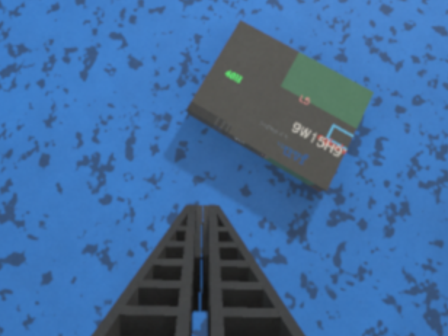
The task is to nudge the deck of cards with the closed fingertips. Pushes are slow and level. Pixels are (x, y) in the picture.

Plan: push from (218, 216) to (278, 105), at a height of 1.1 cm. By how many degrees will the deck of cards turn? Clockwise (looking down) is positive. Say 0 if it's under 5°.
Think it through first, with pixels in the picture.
In the picture, it goes mostly up.
The center of mass is at (278, 103).
The push's line passes through the center of mass.
Pushing up, through the center of mass, slides it with almost no turn.
Answer: 0
